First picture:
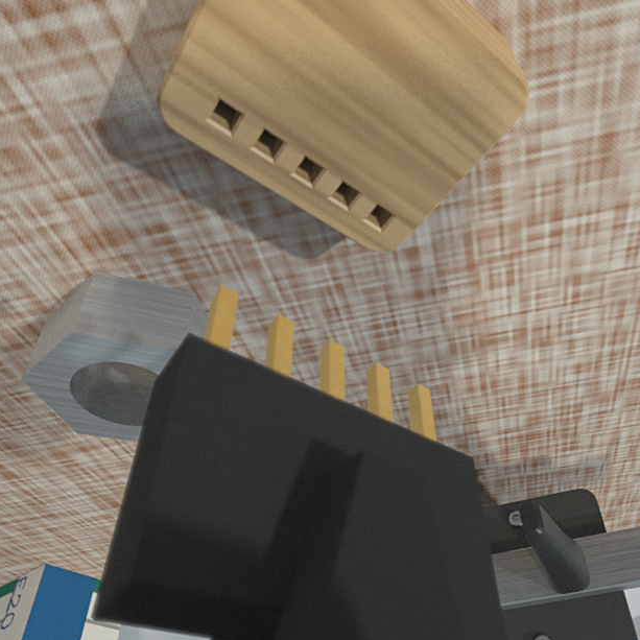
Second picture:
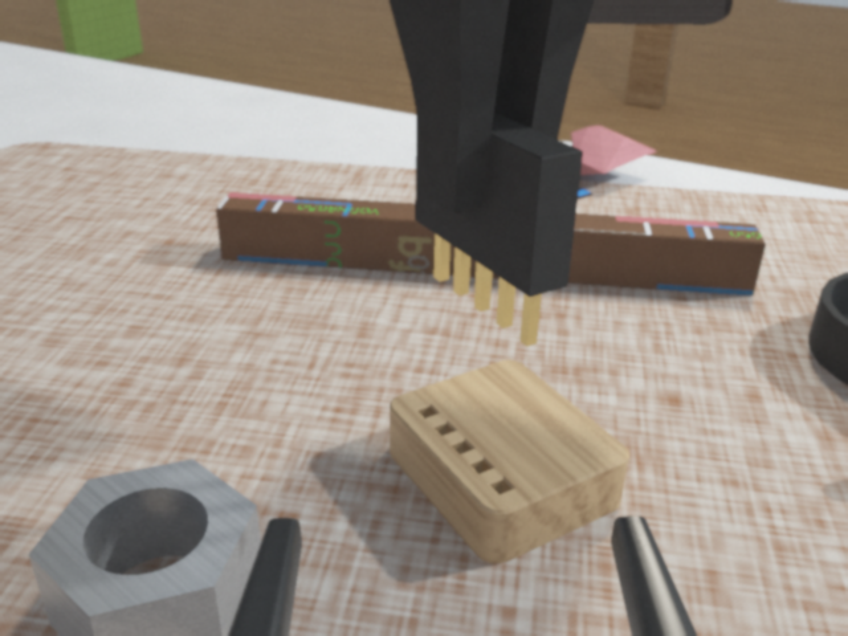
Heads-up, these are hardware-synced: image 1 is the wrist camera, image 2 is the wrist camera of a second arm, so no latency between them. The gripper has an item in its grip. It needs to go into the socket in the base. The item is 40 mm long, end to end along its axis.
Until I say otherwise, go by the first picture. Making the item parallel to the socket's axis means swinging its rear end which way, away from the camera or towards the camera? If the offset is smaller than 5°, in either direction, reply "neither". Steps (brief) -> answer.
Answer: If it were straight, the item would be seen about 46° from end-on
It's seen about 45° from end-on
Its rear end leans 46 - 45 = 1° towards the camera, so its leading end points away from the camera
So: neither
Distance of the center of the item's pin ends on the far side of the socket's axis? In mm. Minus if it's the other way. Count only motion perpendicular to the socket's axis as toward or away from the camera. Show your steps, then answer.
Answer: The first picture: leading end at (332, 348), socket at (308, 172)
The second picture: leading end at (481, 308), socket at (462, 446)
Let g be the gap along the axis, d the offset away from the first picture's camera, and s the offset to the right in the first picture
s ≈ 4.1 mm
In the first picture it looks 22.5 mm out along the axis: 0.5 g + 0.87 d - 0.03 s = 22.5
In the second picture it looks 28.8 mm out along the axis: 0.77 g - 0.58 d - 0.24 s = 28.8
Solving: g = 40.7 mm, d = 2.6 mm
So: +2.6
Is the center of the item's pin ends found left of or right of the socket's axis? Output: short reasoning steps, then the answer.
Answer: Leading end at (332, 348), socket at (308, 172)
Gap along the axis ≈ 40.6 mm
Pushed straight in, it lands at (331, 188)
Its miss has a component of 23.1 px right
Scale that way ≈ 5.58 px/mm
Offset = 23.1 / 5.58 = 4.1 mm
So: Right
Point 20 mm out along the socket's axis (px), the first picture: (305, 239)
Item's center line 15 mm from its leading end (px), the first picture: (331, 434)
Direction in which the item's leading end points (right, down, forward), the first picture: [-0.07, -0.77, 0.64]
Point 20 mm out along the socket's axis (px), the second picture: (465, 377)
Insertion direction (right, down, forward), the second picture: [-0.02, 0.86, 0.51]
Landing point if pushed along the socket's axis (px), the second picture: (473, 458)
